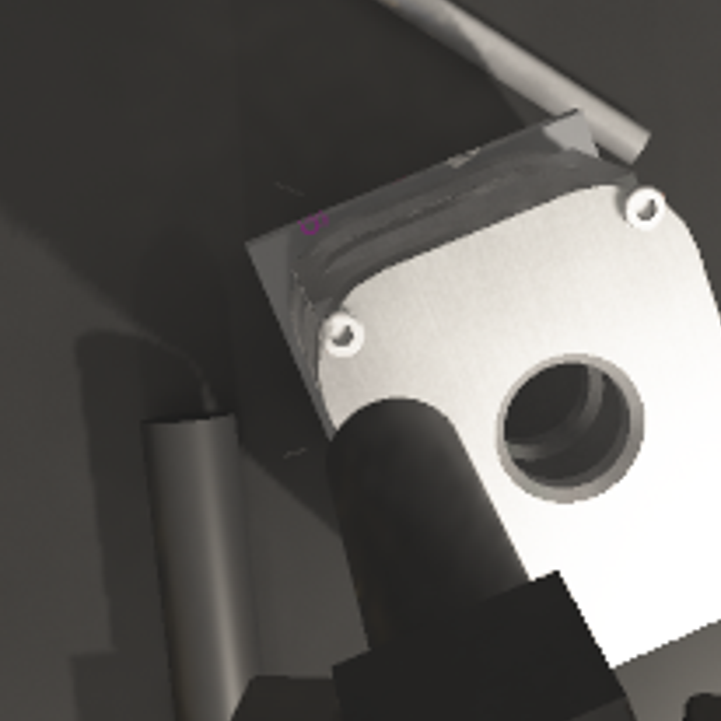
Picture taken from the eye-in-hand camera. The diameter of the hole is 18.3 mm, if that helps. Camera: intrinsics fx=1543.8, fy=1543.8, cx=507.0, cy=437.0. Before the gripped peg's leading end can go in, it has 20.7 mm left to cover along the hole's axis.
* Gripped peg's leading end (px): (395, 463)
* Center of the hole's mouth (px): (571, 429)
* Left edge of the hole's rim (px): (506, 433)
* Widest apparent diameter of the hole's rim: 132 px
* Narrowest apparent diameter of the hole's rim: 121 px
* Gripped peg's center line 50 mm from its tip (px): (468, 661)
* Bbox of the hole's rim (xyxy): [506, 365, 634, 492]
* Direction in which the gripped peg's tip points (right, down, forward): [-0.20, -0.35, 0.92]
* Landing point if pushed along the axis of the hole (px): (371, 417)
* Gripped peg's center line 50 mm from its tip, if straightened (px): (481, 626)

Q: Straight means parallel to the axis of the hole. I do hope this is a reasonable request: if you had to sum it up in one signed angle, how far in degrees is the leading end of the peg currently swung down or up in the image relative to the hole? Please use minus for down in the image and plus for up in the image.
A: +3.9°

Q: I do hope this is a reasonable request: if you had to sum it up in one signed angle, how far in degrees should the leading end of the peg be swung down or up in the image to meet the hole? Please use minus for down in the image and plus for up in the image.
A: -3.9°

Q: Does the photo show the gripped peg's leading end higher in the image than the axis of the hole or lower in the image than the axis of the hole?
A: Higher

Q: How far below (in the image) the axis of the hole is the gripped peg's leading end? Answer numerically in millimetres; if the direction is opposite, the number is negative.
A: -3.4
